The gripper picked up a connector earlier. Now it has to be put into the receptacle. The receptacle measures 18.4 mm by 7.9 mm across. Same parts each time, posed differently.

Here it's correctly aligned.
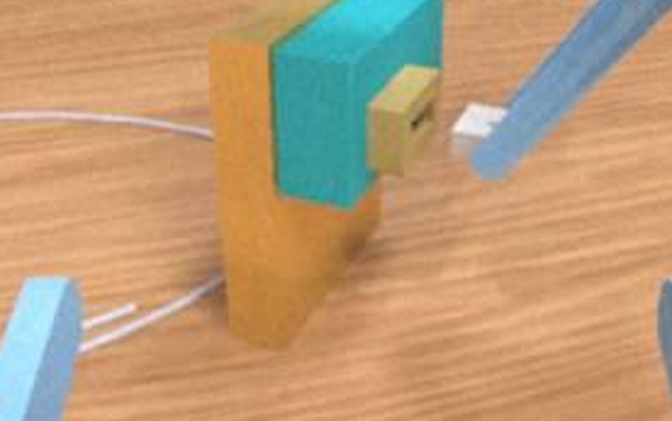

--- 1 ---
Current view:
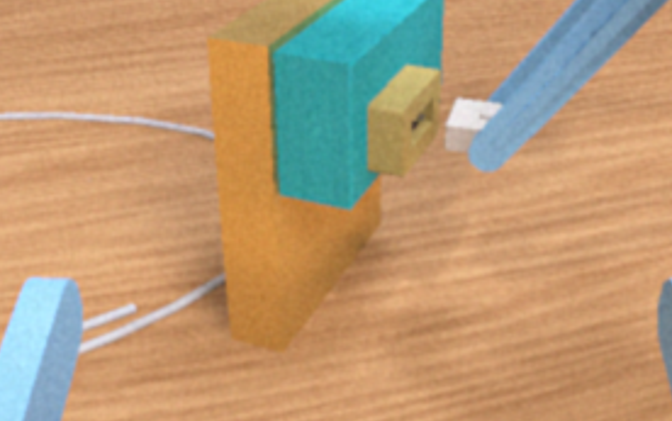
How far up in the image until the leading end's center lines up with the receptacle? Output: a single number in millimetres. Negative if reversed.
-1.1
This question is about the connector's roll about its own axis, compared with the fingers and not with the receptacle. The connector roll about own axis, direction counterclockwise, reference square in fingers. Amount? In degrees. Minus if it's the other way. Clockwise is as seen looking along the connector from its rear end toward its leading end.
0.0
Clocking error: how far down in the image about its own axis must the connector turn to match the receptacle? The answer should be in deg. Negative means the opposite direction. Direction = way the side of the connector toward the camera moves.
0.0
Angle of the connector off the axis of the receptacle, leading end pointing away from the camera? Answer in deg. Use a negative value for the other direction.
-7.5
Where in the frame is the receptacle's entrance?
[422, 122]
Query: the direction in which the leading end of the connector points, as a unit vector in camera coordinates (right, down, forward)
[-0.97, -0.13, 0.21]

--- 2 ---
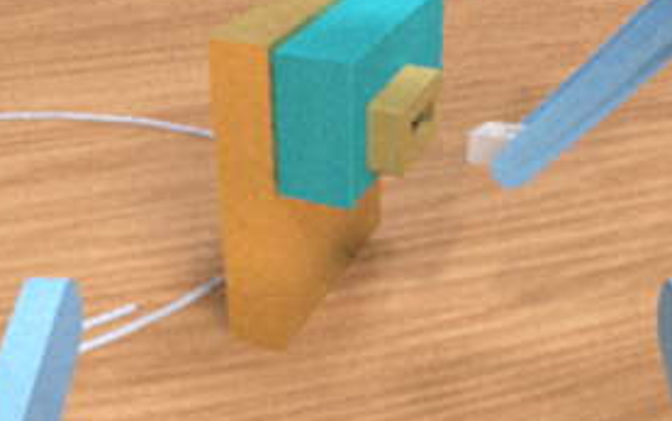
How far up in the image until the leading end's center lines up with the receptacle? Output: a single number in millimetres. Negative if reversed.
2.4
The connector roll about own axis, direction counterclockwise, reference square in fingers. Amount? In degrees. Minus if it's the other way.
-7.4
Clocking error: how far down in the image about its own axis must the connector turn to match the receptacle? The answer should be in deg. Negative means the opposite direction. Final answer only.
13.9
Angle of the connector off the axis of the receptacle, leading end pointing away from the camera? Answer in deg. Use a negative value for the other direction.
2.1
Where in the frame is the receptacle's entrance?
[422, 122]
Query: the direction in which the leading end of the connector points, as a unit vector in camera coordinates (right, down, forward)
[-0.92, -0.11, 0.37]

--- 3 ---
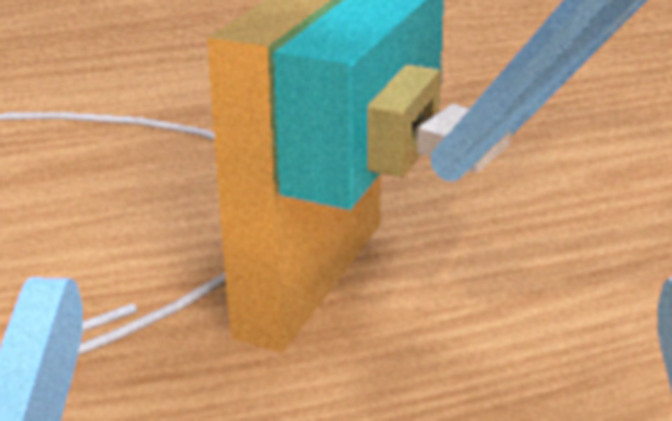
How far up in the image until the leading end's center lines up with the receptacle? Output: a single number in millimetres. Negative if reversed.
0.9
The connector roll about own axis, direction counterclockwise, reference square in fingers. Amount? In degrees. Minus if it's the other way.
0.0
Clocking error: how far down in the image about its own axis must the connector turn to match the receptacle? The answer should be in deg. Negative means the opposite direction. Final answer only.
0.0
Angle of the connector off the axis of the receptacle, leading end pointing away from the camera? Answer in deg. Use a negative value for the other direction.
10.3
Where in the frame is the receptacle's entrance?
[422, 122]
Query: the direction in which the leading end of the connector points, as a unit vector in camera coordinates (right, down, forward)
[-0.83, -0.26, 0.49]

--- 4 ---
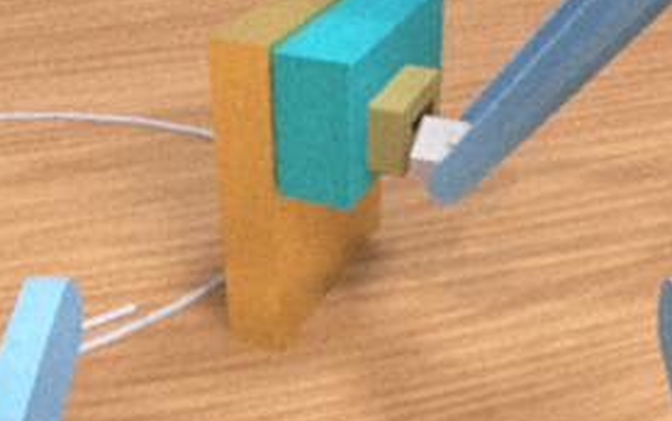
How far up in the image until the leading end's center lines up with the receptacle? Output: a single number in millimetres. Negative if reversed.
6.8
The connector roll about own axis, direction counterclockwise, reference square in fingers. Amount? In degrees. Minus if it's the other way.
-0.3
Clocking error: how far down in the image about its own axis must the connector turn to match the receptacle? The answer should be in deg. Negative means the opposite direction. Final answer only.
-11.8
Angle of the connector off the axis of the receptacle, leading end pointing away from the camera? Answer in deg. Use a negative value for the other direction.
-8.6
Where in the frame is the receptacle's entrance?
[422, 122]
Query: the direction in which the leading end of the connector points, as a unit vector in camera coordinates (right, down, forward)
[-0.97, -0.16, 0.19]

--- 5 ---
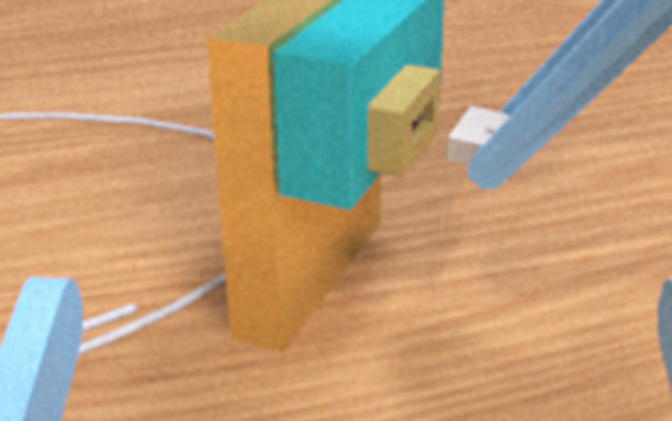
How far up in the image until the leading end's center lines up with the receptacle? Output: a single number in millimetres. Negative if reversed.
1.1
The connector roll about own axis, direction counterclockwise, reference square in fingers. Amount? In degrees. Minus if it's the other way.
0.0
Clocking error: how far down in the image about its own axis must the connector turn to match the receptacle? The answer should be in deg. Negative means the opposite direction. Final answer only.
-4.4
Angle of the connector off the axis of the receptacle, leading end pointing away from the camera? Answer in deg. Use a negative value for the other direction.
0.9
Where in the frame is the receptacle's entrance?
[422, 122]
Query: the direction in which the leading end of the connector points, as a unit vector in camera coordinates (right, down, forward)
[-0.91, -0.23, 0.35]

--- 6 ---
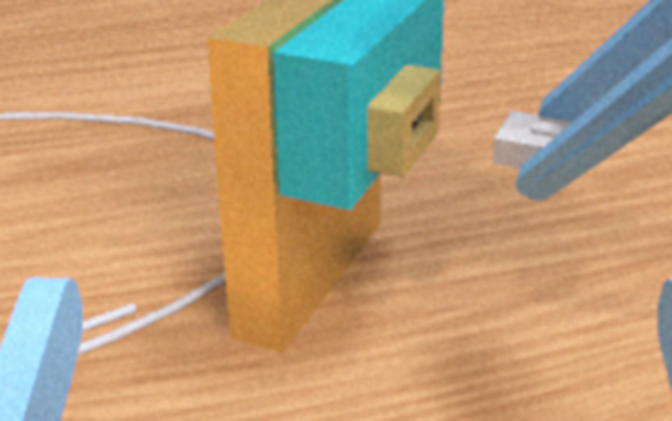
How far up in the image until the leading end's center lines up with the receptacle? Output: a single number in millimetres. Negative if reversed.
0.0
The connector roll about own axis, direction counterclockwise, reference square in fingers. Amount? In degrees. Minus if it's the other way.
-24.0
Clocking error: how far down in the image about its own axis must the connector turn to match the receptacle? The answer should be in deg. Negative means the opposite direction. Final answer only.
0.0
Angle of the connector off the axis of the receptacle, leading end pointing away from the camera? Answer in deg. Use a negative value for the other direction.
0.0
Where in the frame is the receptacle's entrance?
[422, 122]
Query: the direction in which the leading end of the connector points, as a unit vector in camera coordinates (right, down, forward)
[-0.93, -0.18, 0.33]

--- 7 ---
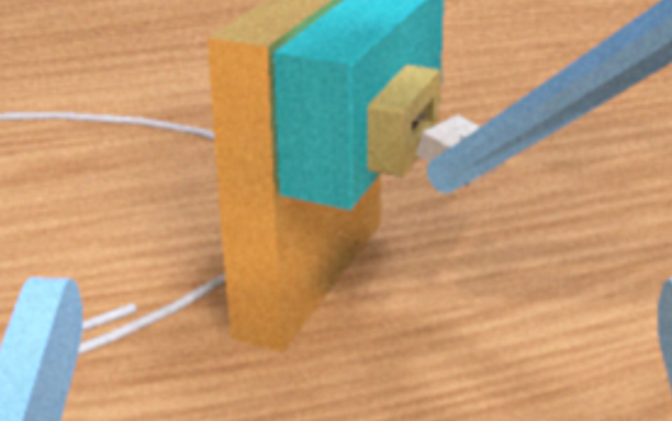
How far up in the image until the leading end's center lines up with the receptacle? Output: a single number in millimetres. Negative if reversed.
2.6
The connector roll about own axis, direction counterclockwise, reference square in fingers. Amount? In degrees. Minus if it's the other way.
-4.0
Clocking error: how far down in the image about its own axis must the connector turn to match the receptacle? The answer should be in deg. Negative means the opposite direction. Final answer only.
4.0
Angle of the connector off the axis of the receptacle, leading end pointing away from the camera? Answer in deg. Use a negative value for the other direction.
9.6
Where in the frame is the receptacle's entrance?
[422, 122]
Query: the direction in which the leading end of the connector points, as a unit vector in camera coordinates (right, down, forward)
[-0.77, -0.45, 0.45]
